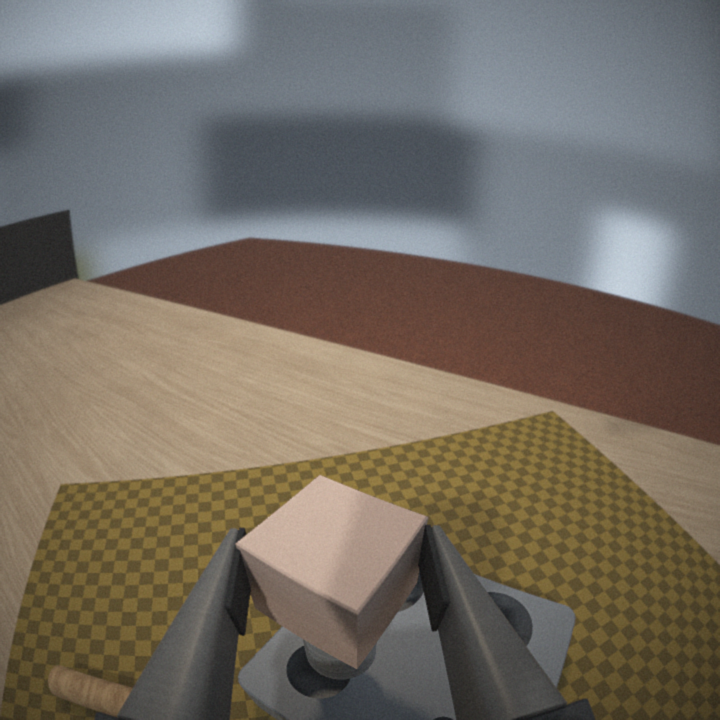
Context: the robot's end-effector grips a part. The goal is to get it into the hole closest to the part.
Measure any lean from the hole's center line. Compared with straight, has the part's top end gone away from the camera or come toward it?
Away

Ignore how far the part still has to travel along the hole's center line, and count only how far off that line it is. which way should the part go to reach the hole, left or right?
left
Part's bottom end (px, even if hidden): (341,652)
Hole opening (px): (318,669)
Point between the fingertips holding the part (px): (335,547)
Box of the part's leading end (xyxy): [312, 629, 369, 676]
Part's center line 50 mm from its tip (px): (336,567)
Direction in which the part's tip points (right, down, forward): [-0.01, 0.93, 0.36]
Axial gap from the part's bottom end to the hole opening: 22.0 mm
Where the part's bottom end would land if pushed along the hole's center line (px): (341,670)
